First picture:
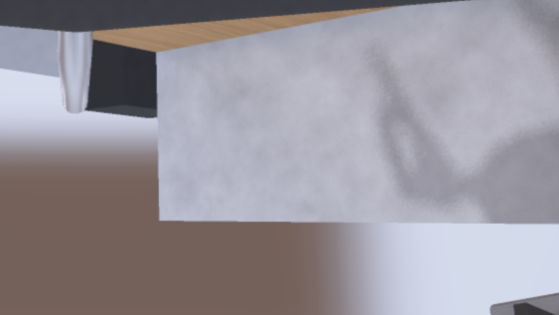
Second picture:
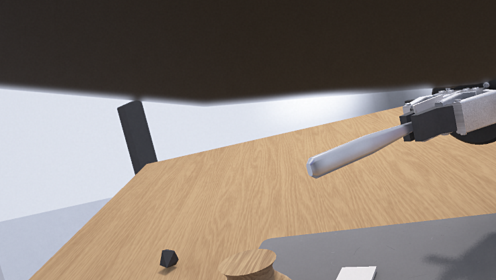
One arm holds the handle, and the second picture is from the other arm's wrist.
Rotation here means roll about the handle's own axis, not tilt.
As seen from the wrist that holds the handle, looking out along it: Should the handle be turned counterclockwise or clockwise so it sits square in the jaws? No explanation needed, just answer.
counterclockwise
